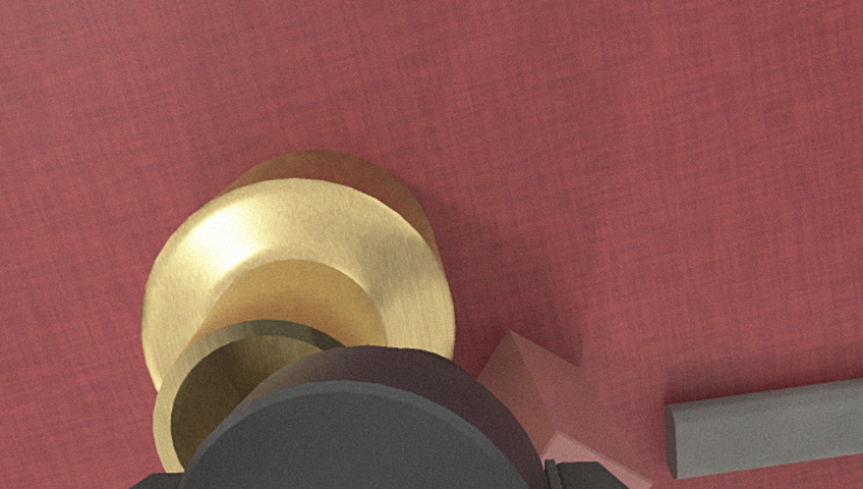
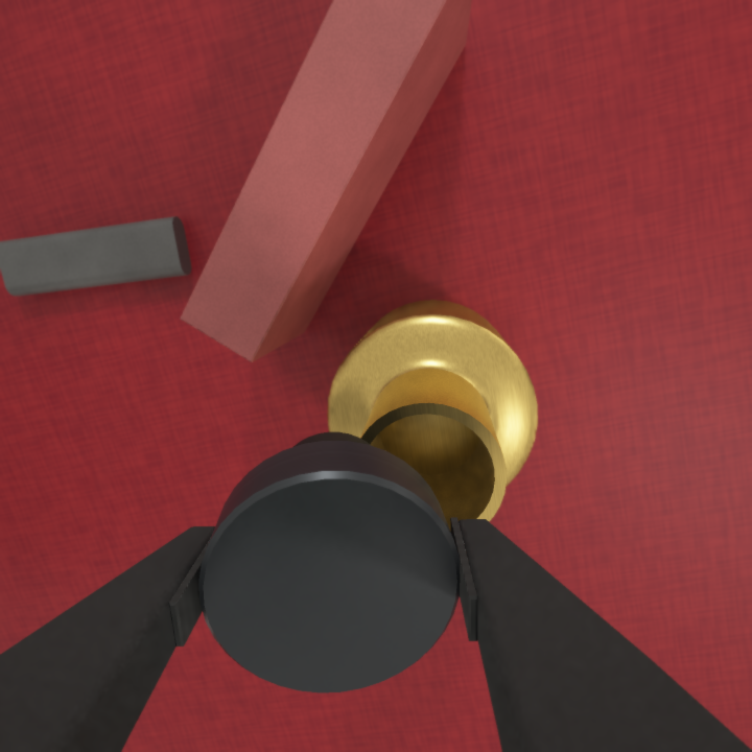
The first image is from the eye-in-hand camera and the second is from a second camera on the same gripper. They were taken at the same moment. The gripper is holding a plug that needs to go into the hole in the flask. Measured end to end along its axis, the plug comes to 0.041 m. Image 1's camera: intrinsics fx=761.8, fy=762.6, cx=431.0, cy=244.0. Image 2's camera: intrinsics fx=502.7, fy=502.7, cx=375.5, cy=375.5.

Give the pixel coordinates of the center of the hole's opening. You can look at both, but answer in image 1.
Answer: [270, 428]
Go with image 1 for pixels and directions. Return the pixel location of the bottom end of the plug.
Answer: [409, 429]
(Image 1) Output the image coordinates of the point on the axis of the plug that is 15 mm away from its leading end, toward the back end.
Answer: [393, 470]
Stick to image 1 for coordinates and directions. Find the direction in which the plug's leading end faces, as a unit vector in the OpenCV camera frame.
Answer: [0.14, -0.18, 0.97]
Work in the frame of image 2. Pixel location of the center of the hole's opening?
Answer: [427, 477]
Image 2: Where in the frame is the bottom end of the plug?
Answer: [332, 484]
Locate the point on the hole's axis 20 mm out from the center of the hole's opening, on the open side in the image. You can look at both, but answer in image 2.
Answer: [425, 515]
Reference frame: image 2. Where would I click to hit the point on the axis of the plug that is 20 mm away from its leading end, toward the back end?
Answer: [332, 527]
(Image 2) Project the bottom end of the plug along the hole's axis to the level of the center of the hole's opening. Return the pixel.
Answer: [335, 477]
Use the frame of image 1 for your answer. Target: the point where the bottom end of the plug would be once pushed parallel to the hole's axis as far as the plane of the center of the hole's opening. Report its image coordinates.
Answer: [409, 418]
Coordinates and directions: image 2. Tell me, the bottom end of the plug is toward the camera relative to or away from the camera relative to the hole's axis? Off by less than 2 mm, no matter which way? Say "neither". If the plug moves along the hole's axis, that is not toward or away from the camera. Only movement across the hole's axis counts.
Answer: Away
